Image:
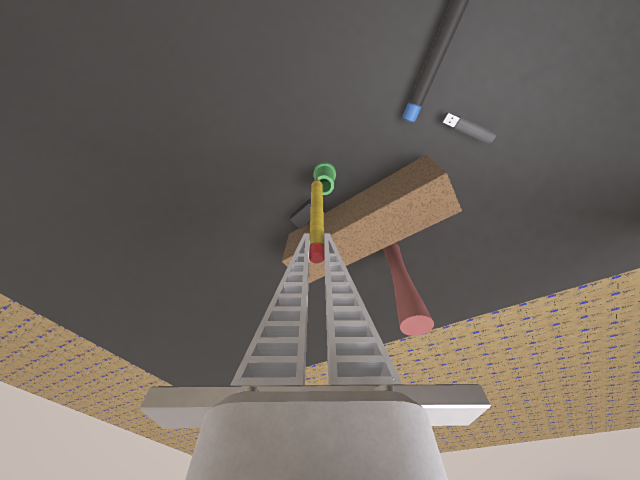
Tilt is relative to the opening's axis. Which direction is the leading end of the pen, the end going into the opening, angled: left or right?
left
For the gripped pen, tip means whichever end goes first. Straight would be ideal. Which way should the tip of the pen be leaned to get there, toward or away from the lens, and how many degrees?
Away from the lens, 7°
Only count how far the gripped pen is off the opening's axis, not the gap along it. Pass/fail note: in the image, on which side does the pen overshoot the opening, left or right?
Left
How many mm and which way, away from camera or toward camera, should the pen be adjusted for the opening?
21 mm away from the camera.
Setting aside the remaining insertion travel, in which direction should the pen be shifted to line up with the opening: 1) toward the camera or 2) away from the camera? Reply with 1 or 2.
2
